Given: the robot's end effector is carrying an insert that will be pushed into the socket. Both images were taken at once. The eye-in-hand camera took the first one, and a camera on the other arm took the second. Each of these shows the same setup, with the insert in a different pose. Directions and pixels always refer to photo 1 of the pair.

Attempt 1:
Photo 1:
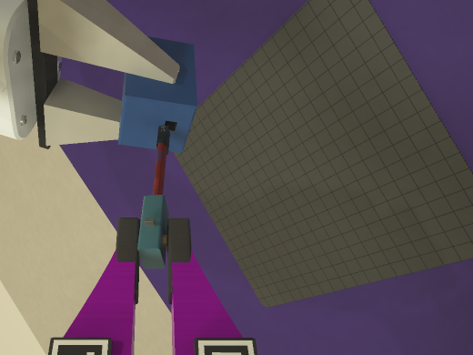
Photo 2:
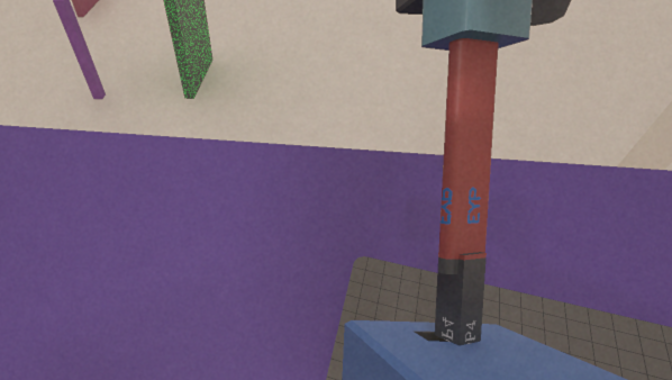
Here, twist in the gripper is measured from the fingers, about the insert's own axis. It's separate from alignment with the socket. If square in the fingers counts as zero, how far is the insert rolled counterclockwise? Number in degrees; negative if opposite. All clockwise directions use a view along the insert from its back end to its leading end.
10

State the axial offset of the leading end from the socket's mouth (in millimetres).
0 mm

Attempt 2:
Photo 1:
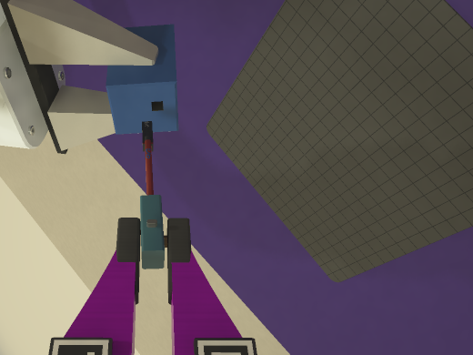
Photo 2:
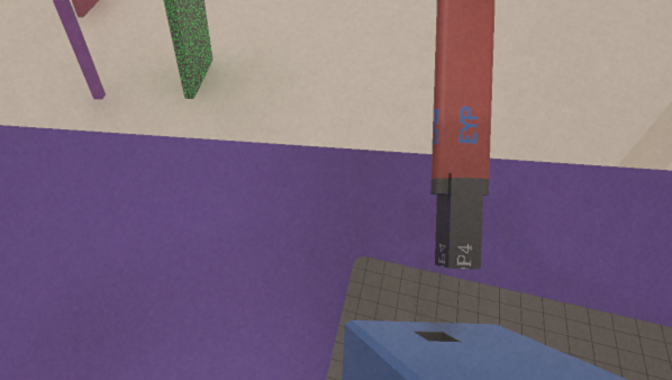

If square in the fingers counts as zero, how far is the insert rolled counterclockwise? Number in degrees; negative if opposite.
0

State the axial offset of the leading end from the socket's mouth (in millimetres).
12 mm

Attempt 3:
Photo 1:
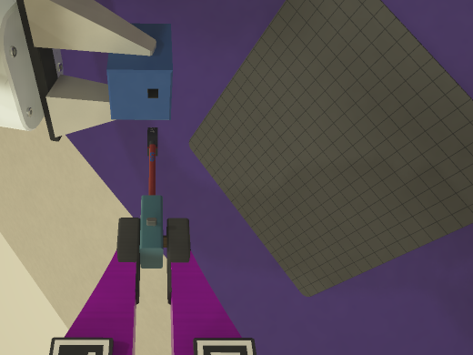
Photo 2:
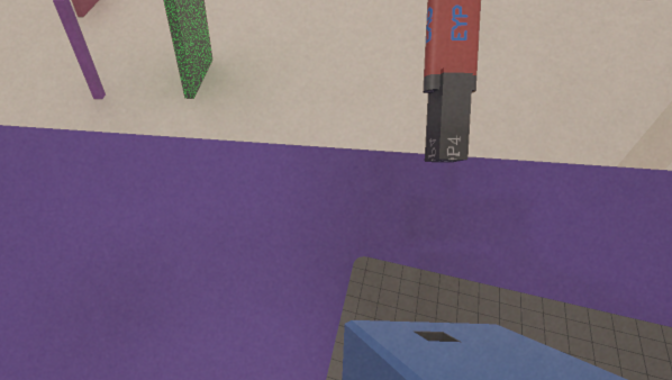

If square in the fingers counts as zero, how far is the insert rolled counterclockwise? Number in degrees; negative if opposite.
0

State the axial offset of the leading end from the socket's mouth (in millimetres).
28 mm

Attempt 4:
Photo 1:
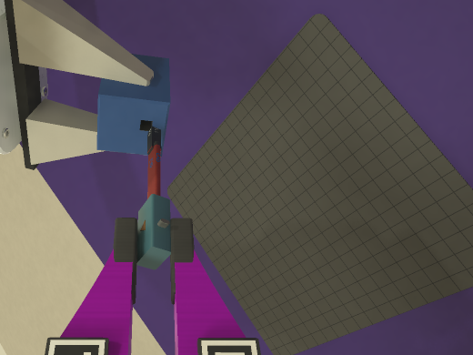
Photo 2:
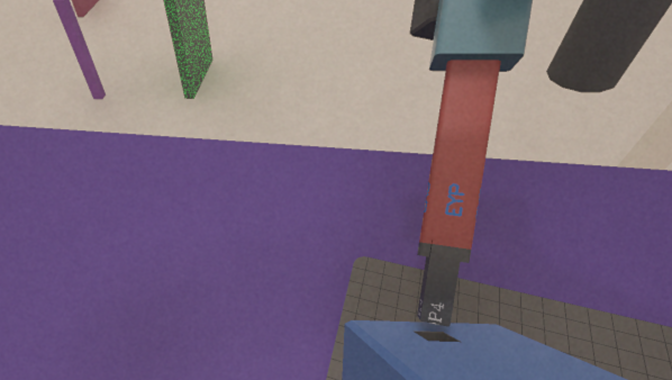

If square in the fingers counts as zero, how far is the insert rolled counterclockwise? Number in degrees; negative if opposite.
-27

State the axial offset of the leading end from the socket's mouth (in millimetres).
1 mm
